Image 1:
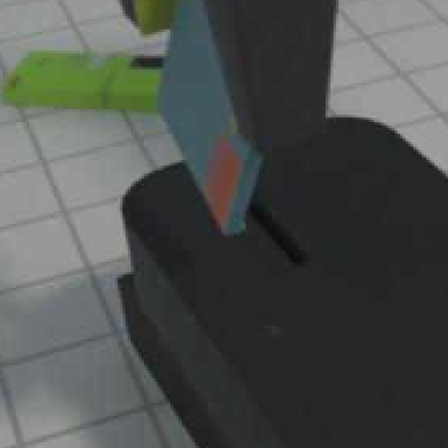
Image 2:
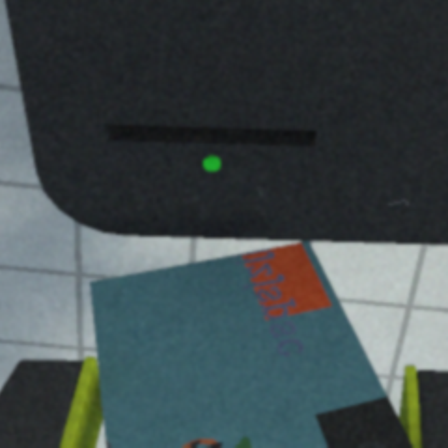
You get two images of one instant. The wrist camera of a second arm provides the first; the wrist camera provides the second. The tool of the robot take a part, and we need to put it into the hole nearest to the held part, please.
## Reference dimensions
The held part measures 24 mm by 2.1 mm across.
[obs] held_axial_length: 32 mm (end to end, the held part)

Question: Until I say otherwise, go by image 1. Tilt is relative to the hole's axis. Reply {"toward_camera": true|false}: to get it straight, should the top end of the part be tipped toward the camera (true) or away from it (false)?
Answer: {"toward_camera": false}
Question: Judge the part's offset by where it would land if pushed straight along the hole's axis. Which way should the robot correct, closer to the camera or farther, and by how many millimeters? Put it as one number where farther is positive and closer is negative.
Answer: +3 mm
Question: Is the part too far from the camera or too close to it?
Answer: Too close to the camera, by 3 mm.
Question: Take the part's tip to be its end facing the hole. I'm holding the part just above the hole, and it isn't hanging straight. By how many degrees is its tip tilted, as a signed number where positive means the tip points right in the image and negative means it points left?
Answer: -17°
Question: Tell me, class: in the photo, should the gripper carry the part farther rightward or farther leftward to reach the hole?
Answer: It should carry it farther rightward.
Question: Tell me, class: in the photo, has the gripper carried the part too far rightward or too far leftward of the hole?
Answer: It has carried it too far leftward.
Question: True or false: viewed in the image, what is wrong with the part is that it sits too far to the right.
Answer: False
